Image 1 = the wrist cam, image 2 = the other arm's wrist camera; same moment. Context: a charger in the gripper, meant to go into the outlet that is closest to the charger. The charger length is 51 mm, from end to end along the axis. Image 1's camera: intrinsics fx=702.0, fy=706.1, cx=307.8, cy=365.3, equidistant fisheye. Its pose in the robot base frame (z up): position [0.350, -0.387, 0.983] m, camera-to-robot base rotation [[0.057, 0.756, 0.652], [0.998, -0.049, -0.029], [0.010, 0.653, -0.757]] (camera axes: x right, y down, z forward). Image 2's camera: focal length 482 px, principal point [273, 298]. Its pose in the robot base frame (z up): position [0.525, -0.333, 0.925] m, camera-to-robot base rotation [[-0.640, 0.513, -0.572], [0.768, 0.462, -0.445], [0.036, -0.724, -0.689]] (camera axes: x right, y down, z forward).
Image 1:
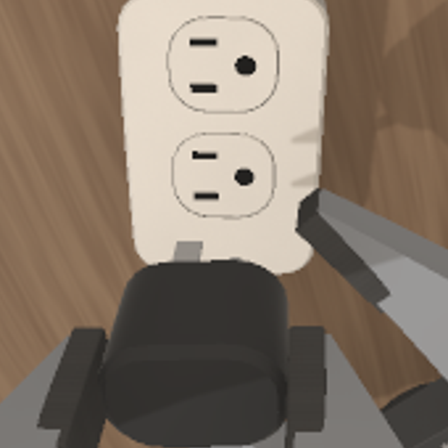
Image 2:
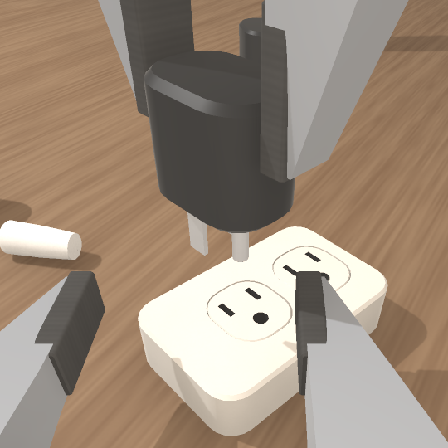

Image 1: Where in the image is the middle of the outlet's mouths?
[223, 176]
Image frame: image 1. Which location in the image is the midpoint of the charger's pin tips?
[212, 264]
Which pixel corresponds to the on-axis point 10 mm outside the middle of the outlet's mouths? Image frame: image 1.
[220, 192]
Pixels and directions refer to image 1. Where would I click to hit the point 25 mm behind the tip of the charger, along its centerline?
[203, 325]
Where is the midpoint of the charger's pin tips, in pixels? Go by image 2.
[226, 249]
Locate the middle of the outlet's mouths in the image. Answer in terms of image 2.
[249, 309]
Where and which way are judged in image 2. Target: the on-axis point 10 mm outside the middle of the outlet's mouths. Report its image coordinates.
[249, 288]
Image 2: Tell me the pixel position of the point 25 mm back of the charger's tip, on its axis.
[224, 174]
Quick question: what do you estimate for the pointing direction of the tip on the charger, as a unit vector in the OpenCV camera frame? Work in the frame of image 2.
[-0.04, 0.72, 0.70]
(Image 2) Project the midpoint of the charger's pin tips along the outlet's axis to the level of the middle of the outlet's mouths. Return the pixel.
[229, 321]
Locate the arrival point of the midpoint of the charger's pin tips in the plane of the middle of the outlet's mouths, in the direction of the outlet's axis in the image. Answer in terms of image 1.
[223, 205]
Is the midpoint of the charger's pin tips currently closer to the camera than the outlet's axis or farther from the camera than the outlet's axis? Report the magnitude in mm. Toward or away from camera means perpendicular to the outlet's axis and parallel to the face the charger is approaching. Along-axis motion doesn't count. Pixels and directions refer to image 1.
9.0 mm farther
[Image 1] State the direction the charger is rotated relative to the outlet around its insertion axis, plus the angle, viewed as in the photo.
counterclockwise, 3°
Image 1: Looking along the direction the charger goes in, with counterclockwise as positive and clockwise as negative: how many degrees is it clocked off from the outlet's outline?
3°
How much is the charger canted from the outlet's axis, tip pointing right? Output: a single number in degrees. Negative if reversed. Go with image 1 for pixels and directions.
-1
